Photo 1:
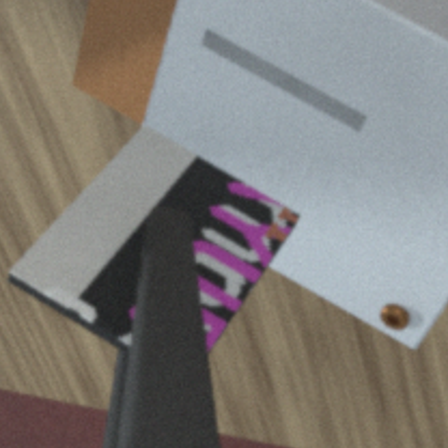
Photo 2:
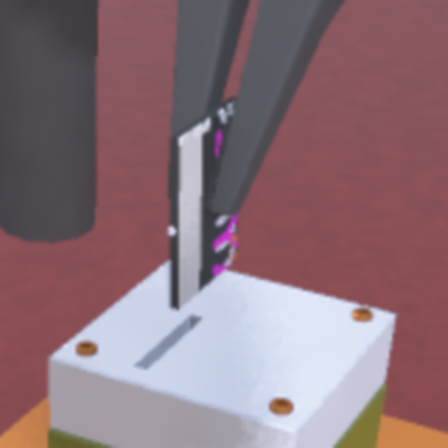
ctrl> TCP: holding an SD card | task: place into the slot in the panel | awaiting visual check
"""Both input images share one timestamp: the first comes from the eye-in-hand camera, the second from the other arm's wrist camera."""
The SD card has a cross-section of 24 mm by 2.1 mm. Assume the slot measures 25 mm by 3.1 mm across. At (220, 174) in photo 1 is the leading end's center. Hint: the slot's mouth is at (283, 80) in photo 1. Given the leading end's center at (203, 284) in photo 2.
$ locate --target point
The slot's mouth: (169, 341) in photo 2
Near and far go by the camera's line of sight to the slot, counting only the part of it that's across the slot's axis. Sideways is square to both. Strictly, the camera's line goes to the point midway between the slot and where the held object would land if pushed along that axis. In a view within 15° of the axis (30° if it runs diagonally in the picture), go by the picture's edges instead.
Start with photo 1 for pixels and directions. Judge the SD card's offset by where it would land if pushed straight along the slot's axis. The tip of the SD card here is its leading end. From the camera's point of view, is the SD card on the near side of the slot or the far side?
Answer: The far side.
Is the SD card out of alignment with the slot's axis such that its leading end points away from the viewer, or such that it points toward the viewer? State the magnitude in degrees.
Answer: away, 2°
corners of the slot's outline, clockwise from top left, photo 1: (206, 28), (367, 116), (359, 132), (201, 45)
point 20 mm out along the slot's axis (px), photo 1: (217, 165)
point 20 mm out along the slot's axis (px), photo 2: (173, 248)
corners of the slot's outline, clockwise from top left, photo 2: (133, 366), (190, 314), (204, 317), (146, 370)
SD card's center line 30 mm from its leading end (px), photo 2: (206, 127)
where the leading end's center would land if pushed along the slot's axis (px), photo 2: (199, 350)
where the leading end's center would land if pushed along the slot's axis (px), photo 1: (266, 114)
